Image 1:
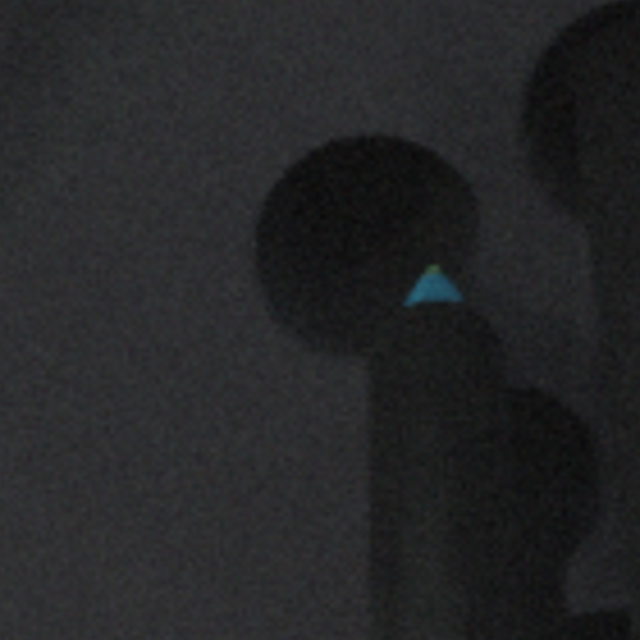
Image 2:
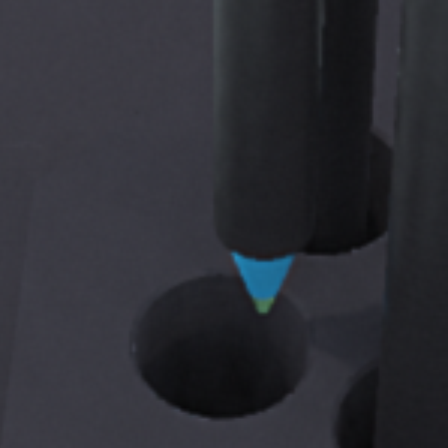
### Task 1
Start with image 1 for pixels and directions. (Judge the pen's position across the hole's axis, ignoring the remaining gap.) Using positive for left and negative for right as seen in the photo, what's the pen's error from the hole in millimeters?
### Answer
-4.2 mm
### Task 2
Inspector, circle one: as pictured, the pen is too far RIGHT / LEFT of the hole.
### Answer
Right
